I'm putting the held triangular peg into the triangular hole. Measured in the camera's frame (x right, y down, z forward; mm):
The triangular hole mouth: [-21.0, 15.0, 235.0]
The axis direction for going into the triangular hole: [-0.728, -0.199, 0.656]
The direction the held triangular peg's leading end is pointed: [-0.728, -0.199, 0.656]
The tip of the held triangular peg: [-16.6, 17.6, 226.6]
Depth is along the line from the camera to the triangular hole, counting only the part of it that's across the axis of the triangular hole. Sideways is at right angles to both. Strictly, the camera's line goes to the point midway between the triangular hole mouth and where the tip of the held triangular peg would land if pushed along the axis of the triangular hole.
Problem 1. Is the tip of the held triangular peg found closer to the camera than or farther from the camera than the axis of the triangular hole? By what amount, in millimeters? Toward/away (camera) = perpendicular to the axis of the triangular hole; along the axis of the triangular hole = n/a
closer, 3 mm
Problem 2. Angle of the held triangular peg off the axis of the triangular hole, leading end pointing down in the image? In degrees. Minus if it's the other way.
0
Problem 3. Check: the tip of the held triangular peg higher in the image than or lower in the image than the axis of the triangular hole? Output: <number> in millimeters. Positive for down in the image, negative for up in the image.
2
